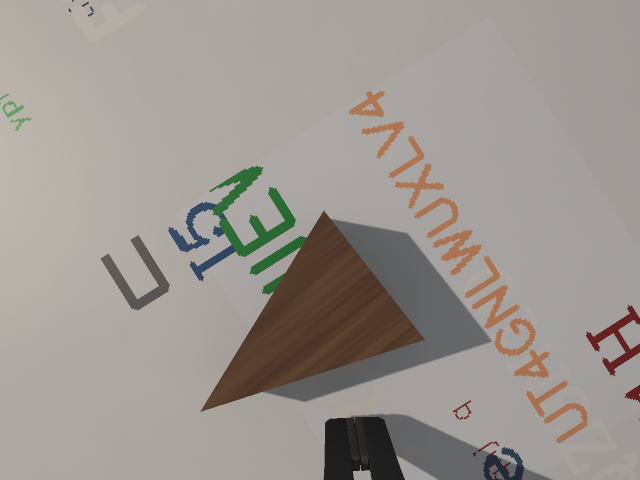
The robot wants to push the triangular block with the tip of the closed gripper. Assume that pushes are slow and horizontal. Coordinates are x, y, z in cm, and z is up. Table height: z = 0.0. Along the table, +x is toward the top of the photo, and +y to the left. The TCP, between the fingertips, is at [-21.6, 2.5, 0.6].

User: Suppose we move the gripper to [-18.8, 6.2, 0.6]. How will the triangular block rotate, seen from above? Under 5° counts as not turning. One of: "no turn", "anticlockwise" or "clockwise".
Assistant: clockwise
